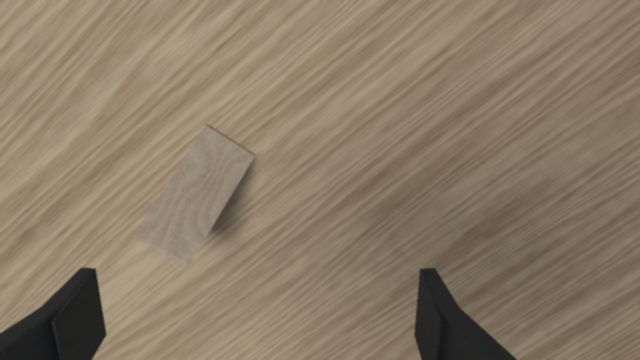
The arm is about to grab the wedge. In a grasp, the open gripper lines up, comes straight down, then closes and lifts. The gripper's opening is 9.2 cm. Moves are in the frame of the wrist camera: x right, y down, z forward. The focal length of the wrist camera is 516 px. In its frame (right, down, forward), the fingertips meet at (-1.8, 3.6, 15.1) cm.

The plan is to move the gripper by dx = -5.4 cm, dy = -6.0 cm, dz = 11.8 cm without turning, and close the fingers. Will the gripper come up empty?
Yes.
